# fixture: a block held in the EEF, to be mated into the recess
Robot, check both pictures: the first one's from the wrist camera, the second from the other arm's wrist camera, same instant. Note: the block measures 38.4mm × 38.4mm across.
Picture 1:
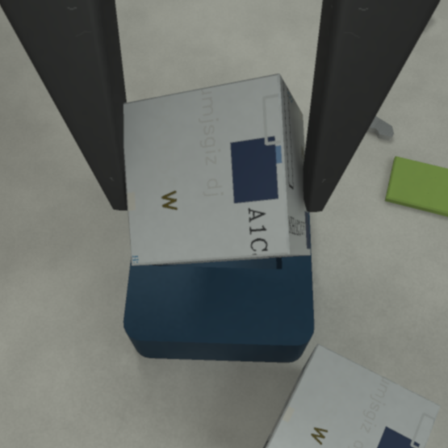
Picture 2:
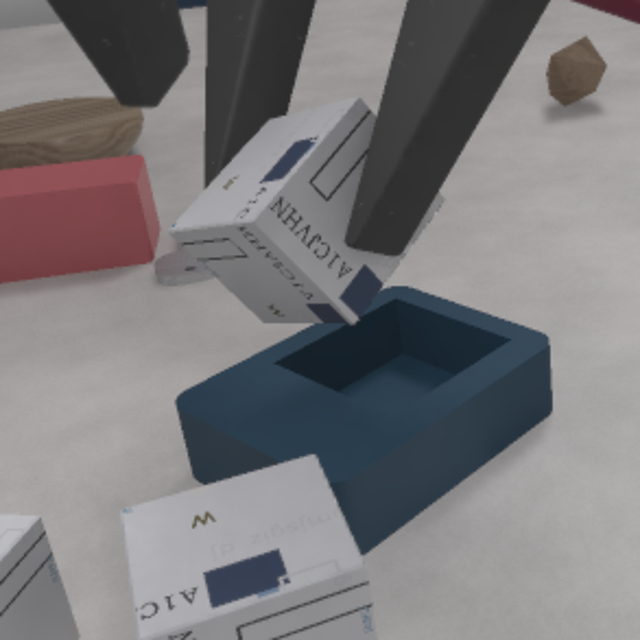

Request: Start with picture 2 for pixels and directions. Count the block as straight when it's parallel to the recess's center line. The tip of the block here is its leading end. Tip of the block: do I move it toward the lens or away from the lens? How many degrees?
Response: Toward the lens, 4°

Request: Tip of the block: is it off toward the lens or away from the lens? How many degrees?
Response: Away from the lens, 4°

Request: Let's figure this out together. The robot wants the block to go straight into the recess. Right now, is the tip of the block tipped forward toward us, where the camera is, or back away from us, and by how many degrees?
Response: Back away from us, 4 degrees.

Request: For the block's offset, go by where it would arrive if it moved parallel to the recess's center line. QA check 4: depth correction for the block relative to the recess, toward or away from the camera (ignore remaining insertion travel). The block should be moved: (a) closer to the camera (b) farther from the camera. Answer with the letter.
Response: b

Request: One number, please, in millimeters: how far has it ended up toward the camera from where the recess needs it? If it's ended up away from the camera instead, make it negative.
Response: +15 mm

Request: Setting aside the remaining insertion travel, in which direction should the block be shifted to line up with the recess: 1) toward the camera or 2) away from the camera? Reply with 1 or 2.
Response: 2

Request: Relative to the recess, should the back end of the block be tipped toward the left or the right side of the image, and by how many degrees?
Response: Toward the right side, 32 degrees

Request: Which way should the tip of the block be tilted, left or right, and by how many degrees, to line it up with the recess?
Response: Left, 32 degrees

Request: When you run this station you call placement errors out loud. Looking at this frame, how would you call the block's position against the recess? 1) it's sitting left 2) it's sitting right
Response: 1

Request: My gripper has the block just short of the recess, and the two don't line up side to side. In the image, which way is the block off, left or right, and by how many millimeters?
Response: Left, 7 mm
